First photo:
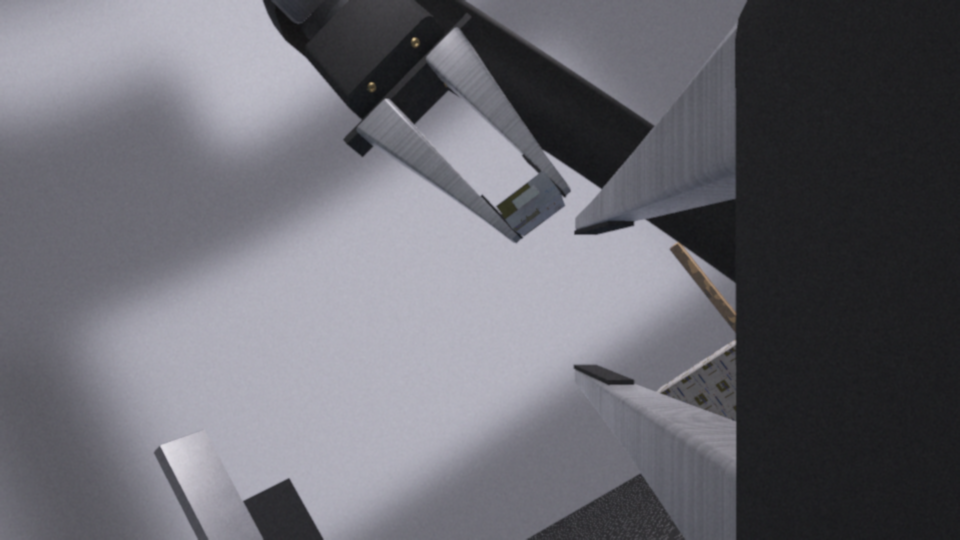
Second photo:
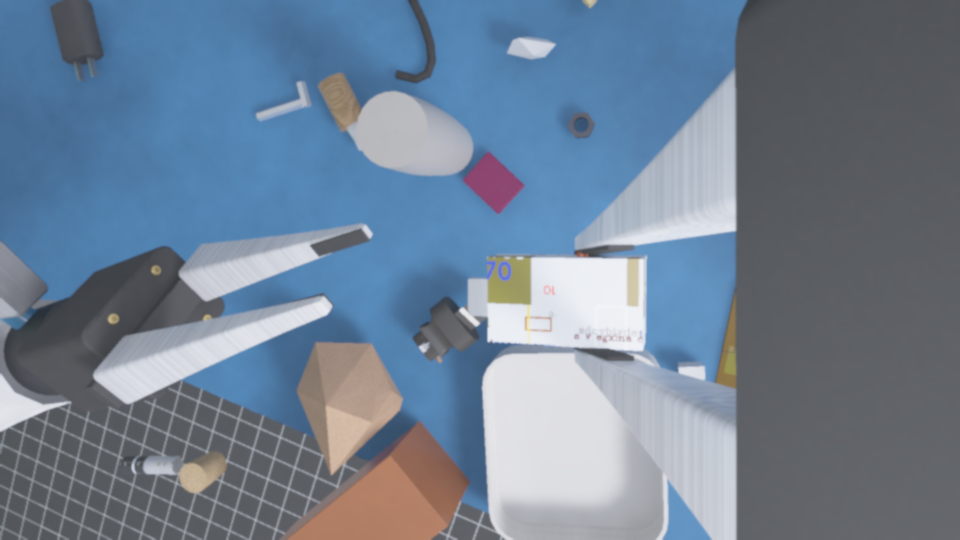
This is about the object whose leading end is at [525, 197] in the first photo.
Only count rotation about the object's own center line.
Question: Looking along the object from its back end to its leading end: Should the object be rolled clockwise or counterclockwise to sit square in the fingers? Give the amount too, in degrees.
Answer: Clockwise, 7°
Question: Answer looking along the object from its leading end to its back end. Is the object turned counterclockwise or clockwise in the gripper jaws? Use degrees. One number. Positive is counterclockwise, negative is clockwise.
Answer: -7
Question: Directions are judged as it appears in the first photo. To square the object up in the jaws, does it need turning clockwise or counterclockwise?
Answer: Counterclockwise
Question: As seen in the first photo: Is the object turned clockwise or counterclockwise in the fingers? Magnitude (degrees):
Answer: Clockwise, 7°
